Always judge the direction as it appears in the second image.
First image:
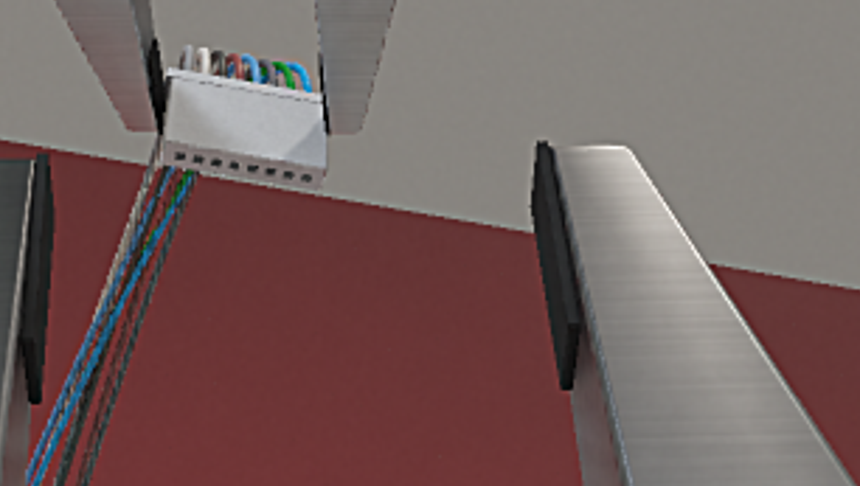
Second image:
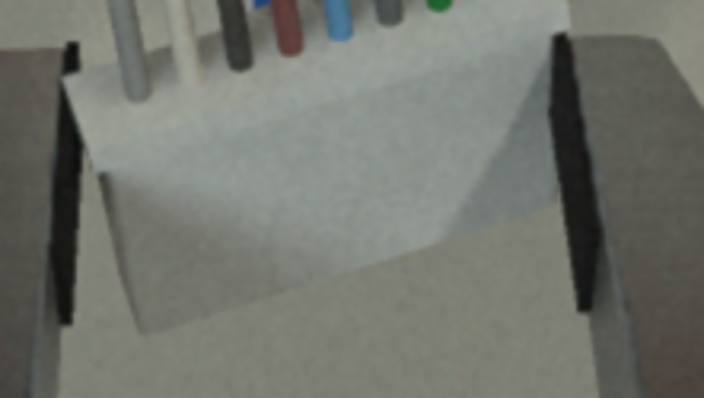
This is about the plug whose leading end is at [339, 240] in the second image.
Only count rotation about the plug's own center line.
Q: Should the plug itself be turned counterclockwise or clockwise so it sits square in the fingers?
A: Clockwise
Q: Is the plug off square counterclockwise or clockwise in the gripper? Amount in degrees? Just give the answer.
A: Counterclockwise, 17°
